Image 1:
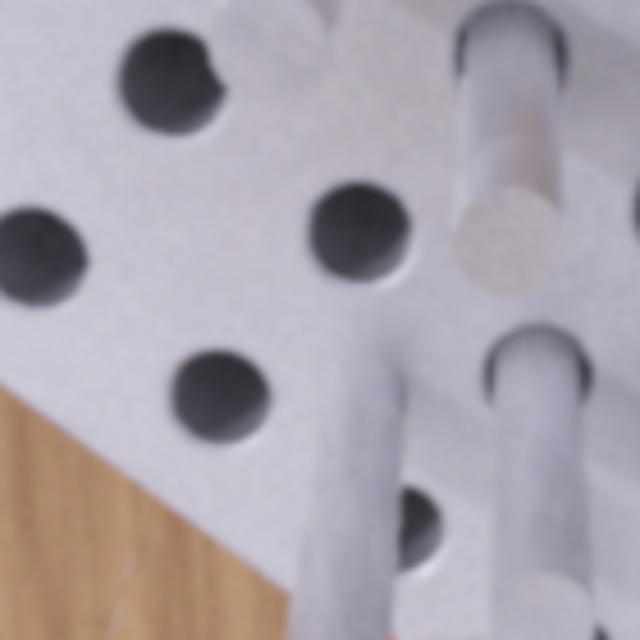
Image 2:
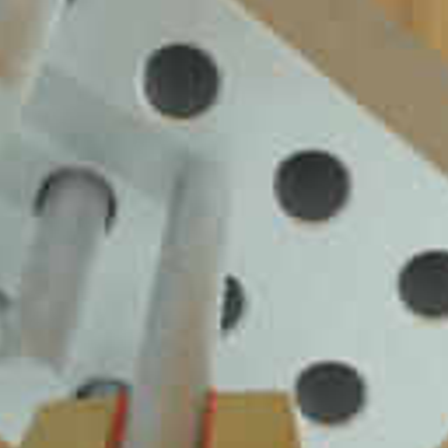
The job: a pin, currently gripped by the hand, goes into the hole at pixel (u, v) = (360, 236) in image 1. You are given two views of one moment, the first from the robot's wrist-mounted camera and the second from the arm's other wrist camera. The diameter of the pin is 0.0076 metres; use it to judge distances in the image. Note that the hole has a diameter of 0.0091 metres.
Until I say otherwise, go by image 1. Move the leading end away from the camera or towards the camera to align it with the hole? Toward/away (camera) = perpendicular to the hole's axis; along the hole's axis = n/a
Towards
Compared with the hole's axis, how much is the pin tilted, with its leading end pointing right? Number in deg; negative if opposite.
-1
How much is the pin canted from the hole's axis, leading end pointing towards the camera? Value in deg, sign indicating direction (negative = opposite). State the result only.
0
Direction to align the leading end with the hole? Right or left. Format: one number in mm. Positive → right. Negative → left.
-2.4
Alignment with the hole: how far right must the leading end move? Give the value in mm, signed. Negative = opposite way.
-2.4
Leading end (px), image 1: (363, 393)
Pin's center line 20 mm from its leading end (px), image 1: (354, 488)
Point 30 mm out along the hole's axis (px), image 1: (338, 365)
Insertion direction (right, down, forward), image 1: [-0.01, -0.49, 0.87]
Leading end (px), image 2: (204, 195)
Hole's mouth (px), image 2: (206, 304)
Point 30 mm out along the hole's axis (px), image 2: (193, 422)
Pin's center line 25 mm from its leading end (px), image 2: (189, 282)
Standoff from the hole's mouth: 0.2 mm
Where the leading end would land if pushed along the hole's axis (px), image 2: (204, 194)
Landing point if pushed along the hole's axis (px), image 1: (364, 393)
